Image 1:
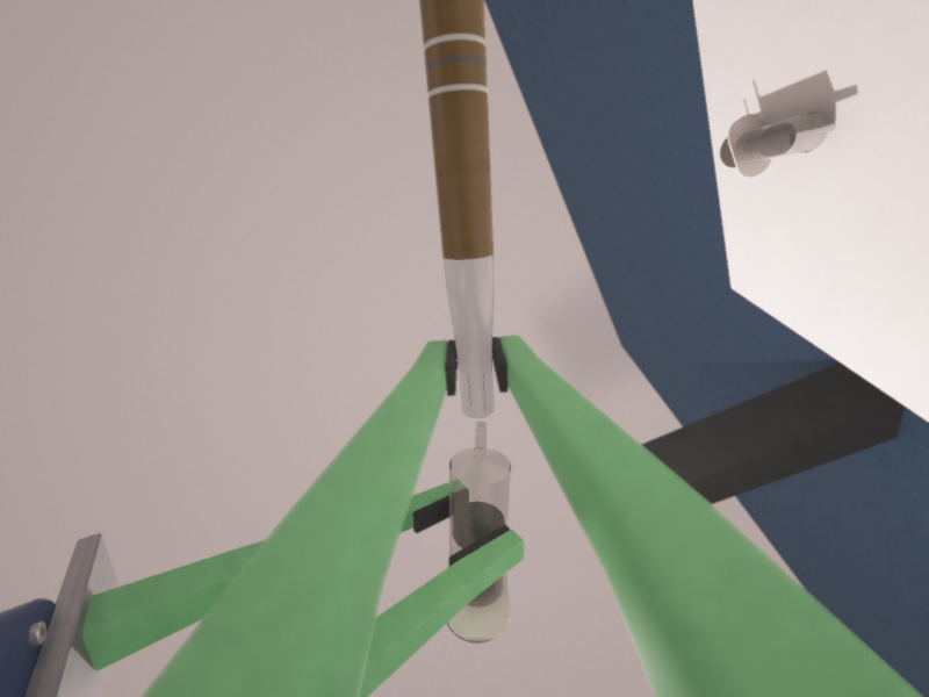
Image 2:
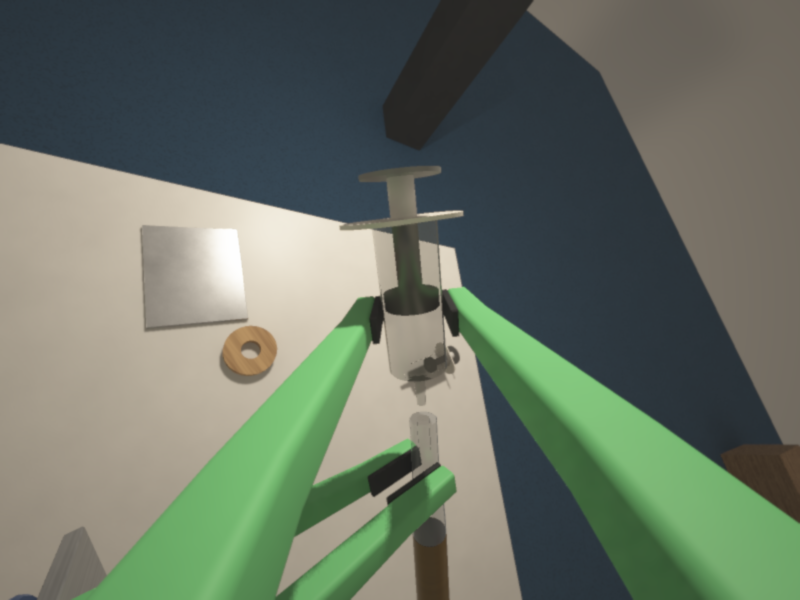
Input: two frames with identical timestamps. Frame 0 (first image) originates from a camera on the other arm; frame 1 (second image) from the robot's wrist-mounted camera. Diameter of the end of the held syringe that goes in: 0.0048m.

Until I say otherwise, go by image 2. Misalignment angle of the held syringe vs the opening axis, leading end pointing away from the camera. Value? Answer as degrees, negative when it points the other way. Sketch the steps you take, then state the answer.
If it were straight, the held syringe would be seen about 63° from end-on
It's seen about 55° from end-on
Its tail end leans 63 - 55 = 8° closer to the camera, so its leading end points farther from the camera
Final answer: +8
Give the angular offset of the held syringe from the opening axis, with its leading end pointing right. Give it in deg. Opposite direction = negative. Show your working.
Leading end at (421, 403)
50 mm back along its center line: (410, 288)
If it were straight, that would be at (414, 284)
The difference has a component of 4.4 px left
At about 2.6 px/mm, that's 4.4 / 2.6 = 1.7 mm
Its tail end leans asin(1.7 / 50) = 2° that way, so its leading end points right
Final answer: +2
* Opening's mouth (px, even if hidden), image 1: (478, 409)
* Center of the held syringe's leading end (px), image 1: (481, 423)
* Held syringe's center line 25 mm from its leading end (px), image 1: (479, 481)
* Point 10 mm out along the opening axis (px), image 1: (479, 432)
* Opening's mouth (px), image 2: (422, 417)
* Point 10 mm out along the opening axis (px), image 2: (421, 395)
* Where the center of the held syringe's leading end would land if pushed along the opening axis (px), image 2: (422, 416)
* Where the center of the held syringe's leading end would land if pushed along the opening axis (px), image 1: (480, 409)
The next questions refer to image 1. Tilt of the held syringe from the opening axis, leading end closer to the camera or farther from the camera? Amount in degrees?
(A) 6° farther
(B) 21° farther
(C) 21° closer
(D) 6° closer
A
